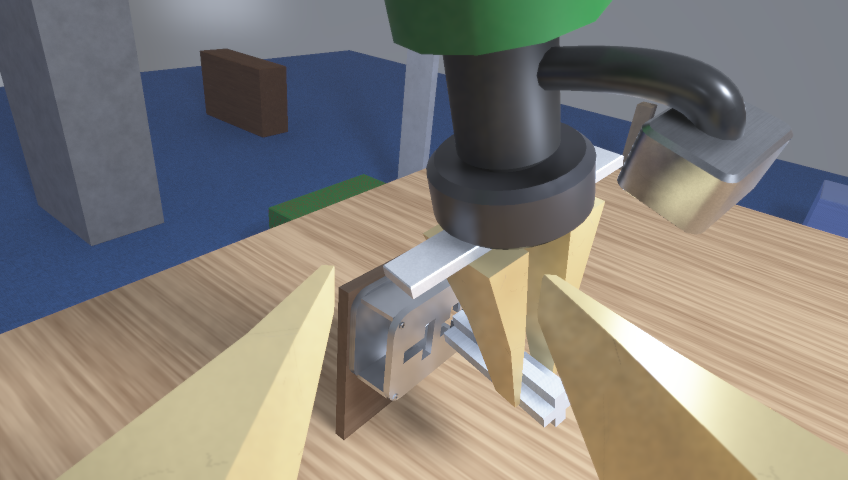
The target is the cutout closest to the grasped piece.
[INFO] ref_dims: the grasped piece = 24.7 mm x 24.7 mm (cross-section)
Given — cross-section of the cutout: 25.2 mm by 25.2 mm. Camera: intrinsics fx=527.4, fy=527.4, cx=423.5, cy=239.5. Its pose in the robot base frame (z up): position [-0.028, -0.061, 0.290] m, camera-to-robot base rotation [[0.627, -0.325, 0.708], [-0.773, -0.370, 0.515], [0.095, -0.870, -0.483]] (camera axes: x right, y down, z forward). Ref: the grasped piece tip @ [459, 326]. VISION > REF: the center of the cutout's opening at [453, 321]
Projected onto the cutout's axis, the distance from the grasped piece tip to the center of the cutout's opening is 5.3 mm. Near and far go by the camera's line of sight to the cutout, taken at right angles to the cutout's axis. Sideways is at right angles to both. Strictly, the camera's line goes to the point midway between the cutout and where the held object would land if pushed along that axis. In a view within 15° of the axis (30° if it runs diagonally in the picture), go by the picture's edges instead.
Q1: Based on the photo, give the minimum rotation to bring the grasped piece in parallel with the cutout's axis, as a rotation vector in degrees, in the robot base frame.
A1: [2, 0, 15]
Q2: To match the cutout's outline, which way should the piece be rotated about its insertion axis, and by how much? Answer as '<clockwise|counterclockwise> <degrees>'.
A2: clockwise 16
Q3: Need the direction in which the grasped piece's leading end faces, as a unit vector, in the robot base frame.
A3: [0.26, 0.97, -0.04]
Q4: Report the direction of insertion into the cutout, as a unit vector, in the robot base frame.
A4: [0.00, 1.00, 0.00]
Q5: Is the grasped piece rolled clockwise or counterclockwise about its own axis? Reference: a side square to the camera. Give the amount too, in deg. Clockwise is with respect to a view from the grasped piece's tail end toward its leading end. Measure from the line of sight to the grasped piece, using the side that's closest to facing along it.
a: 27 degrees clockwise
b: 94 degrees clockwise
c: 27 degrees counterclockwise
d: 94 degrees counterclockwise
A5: a
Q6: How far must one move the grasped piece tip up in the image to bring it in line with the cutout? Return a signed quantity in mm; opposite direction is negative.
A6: 1.3
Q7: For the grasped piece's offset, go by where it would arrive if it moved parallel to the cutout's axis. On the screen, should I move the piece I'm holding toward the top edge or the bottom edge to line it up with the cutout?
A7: top
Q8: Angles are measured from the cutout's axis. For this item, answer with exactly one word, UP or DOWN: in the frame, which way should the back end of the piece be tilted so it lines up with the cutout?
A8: UP
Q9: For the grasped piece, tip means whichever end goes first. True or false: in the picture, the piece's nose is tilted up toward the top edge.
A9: True
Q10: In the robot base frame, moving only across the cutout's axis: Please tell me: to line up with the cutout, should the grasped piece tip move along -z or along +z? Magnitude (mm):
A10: 1.2 mm +z
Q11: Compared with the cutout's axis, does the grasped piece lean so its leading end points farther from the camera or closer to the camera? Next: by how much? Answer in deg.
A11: 13 degrees farther
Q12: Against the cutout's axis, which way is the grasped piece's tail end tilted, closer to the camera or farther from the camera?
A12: closer
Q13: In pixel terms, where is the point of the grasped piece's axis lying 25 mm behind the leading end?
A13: [486, 348]
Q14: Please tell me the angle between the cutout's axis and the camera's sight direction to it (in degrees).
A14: 66
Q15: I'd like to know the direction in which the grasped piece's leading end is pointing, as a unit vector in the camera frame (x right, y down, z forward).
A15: [-0.59, -0.40, 0.70]
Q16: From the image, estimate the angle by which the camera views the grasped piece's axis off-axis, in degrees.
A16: 54
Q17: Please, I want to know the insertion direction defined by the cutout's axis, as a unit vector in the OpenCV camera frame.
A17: [-0.77, -0.37, 0.52]
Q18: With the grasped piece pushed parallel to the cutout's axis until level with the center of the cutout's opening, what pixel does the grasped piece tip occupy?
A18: [452, 322]
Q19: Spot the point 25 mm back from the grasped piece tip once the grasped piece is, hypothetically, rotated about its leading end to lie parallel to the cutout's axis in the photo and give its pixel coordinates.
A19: [492, 345]
